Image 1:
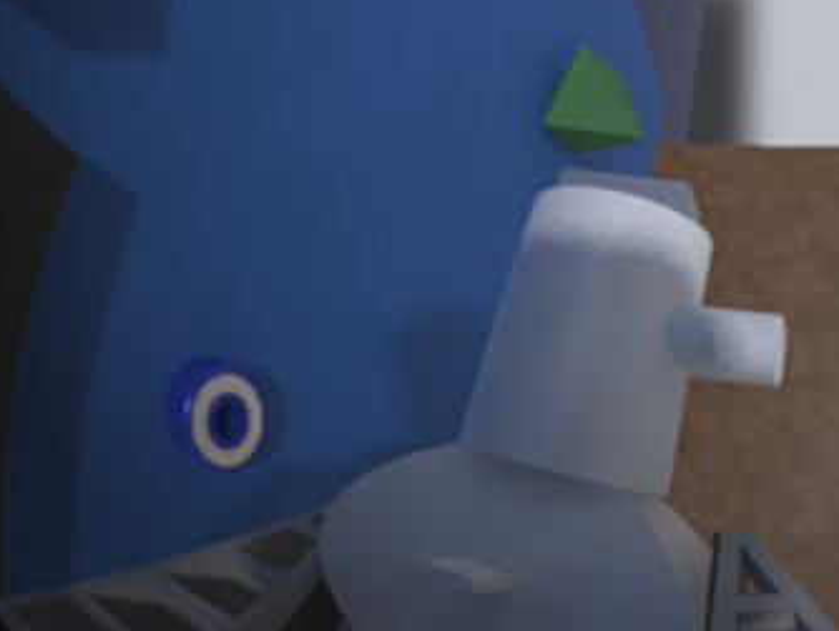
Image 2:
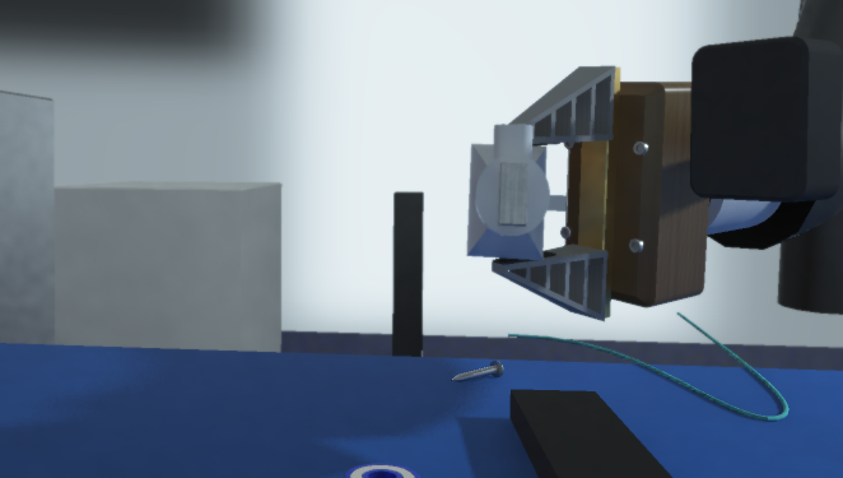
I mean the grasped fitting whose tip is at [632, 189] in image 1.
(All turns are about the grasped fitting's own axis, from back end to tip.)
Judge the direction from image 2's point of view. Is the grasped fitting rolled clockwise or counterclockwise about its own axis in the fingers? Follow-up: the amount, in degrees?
1° clockwise
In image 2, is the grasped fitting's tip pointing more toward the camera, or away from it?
toward
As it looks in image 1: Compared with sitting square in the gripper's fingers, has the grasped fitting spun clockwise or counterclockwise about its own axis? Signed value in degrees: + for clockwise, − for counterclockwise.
-1
